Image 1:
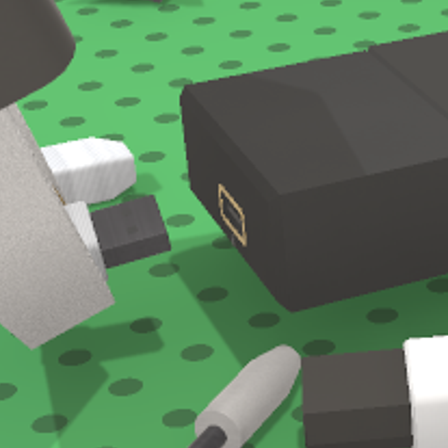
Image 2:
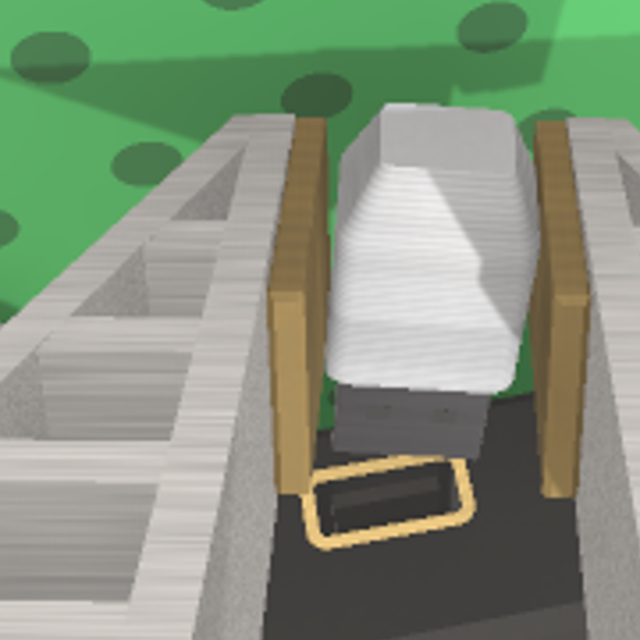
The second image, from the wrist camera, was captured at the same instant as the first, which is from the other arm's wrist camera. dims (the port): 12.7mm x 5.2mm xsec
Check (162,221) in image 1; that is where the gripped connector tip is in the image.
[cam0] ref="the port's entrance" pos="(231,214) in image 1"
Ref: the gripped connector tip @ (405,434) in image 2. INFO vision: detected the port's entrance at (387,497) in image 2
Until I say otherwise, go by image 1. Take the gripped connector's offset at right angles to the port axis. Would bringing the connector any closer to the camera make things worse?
No
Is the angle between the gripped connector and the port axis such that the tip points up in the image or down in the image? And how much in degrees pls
up, 3 degrees
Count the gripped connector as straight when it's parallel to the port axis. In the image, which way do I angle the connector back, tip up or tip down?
Tip down
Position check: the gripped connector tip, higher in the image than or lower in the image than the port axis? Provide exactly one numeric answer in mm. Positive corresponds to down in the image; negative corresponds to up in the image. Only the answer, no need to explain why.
-1.4
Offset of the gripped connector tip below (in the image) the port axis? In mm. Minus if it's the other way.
-1.4
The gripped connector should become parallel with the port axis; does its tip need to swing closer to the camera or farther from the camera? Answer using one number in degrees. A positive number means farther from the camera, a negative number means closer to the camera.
9
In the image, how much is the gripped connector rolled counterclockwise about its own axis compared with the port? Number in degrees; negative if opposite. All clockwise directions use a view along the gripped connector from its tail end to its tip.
-12
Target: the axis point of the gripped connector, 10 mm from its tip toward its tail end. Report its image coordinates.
(108,237)
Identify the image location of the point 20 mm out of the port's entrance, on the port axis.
(124,238)
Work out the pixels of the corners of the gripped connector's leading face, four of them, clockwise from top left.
(153,193), (167,232), (172,250), (158,212)
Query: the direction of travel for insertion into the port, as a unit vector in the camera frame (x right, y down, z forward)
[0.89, -0.21, 0.41]
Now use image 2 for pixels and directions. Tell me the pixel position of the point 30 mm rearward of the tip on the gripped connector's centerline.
(442,176)
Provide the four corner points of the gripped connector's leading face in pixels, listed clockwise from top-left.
(334,408), (477,416), (478,461), (331,453)
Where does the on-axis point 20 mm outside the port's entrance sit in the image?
(383,383)
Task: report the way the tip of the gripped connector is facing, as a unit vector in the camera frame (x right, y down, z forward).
[-0.10, 0.76, 0.64]
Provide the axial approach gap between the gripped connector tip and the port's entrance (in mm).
12.4 mm
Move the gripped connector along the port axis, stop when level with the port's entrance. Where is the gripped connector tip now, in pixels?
(406,502)
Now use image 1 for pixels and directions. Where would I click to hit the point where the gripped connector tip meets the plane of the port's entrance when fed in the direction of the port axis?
(228,207)
